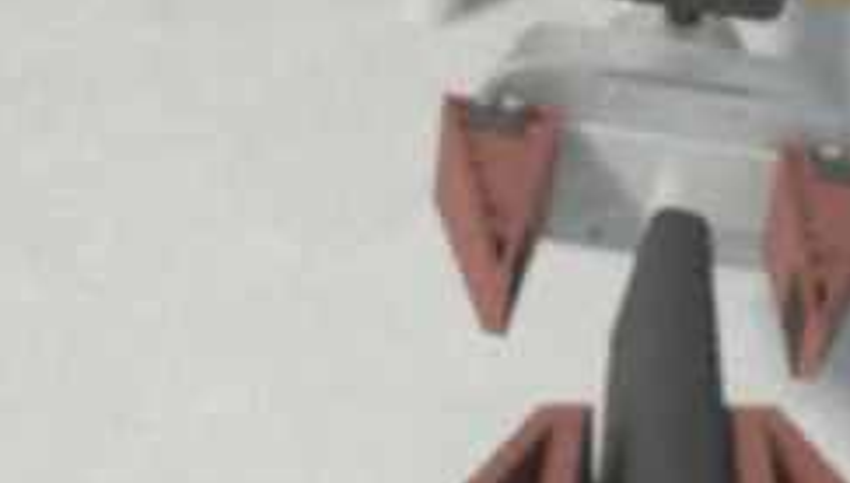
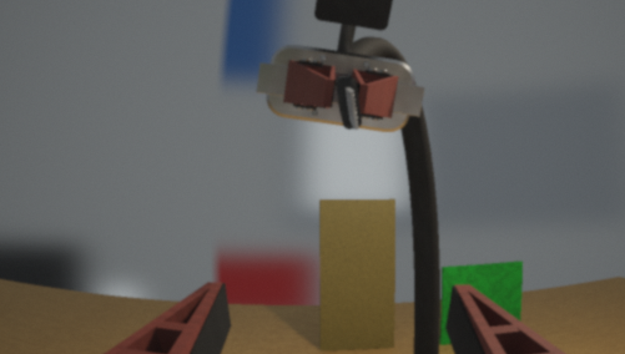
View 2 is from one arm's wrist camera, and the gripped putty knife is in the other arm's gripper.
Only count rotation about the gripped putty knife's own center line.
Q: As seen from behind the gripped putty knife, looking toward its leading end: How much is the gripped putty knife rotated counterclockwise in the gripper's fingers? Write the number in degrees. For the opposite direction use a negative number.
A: -17
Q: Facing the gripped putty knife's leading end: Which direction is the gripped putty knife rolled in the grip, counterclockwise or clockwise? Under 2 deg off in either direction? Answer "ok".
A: Counterclockwise
